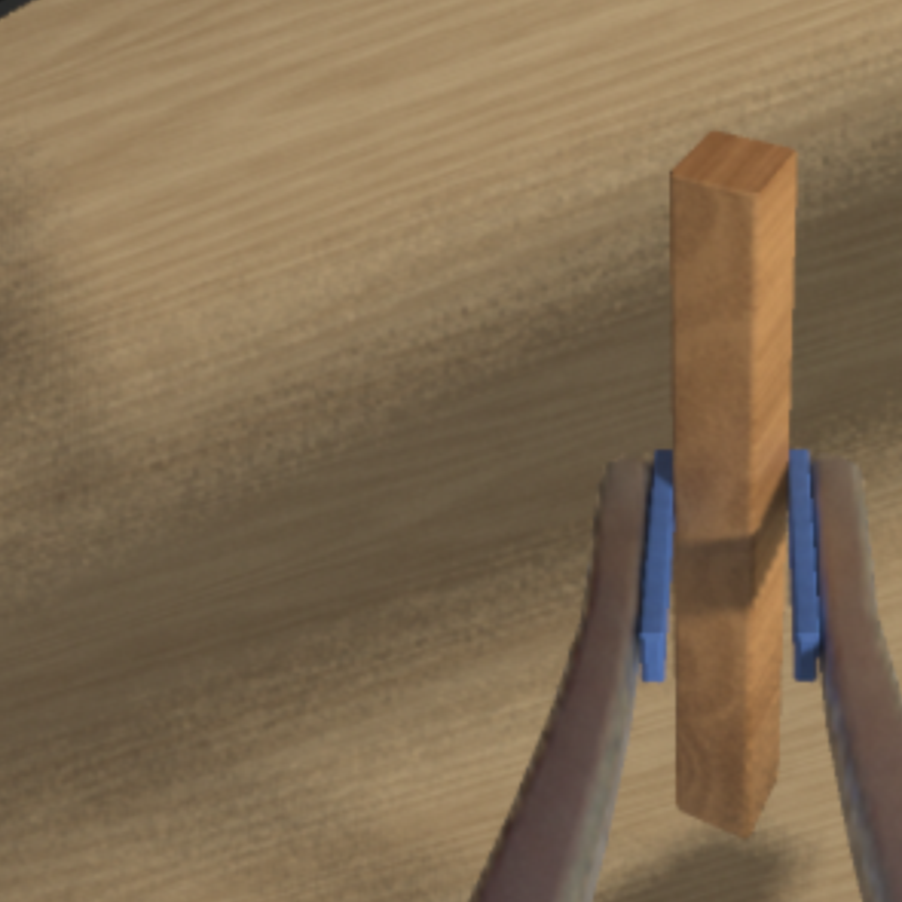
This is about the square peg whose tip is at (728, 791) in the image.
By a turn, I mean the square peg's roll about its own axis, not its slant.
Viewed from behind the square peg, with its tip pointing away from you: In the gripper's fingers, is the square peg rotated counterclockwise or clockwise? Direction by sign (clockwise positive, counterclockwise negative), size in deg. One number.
25
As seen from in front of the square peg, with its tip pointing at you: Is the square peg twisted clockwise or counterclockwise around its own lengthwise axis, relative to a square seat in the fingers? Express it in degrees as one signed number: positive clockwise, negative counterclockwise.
-25
